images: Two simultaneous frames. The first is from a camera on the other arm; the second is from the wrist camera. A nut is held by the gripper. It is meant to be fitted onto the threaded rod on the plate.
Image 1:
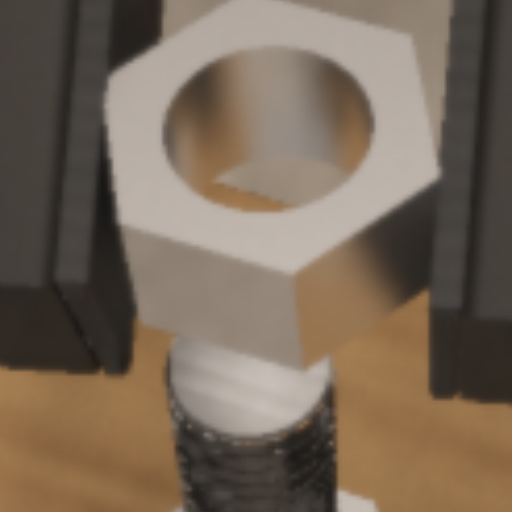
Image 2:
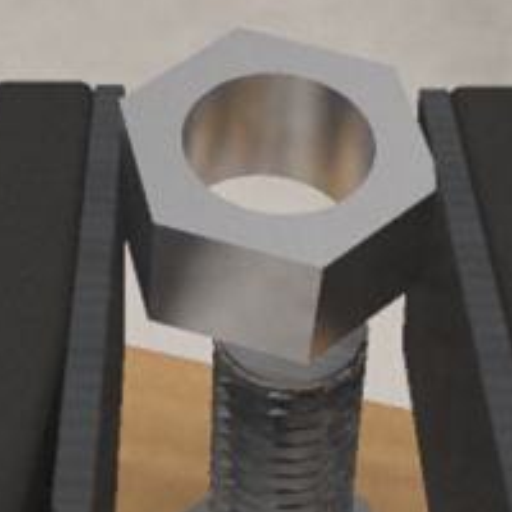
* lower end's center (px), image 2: (266, 243)
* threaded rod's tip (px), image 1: (249, 366)
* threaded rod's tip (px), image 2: (291, 324)
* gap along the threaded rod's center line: 9.6 mm
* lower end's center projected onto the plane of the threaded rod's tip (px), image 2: (261, 351)
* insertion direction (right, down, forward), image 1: [0.00, 0.39, 0.92]
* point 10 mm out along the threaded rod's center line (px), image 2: (298, 210)
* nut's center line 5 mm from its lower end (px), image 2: (273, 184)
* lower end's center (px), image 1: (281, 235)
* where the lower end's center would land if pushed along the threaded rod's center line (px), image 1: (286, 335)
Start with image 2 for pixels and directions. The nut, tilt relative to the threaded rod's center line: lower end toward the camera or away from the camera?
away
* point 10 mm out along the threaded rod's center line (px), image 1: (240, 263)
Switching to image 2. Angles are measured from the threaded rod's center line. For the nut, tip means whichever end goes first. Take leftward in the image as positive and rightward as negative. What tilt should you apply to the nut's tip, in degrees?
-3°
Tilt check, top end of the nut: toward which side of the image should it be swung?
Left
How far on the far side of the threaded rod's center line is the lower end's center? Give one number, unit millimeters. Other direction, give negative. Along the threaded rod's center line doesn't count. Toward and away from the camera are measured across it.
-2.4
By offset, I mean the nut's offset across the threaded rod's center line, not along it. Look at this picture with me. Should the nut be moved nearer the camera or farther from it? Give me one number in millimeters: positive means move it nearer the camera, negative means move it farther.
-2.4 mm
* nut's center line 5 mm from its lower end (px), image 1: (273, 173)
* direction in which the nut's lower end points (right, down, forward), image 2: [-0.06, 0.64, 0.76]
